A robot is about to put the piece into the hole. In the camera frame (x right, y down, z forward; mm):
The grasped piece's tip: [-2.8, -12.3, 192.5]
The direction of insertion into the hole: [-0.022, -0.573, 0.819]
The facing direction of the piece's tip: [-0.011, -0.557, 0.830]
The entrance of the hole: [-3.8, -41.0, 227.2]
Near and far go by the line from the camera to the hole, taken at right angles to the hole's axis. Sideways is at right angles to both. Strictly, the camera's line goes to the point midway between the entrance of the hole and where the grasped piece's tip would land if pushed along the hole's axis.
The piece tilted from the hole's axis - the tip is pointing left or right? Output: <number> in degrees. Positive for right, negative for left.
+1
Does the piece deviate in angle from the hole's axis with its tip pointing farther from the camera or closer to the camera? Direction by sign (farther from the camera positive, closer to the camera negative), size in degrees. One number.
+1
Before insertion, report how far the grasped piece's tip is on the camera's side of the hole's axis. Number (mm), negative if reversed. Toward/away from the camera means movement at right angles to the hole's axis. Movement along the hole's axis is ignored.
-3.7
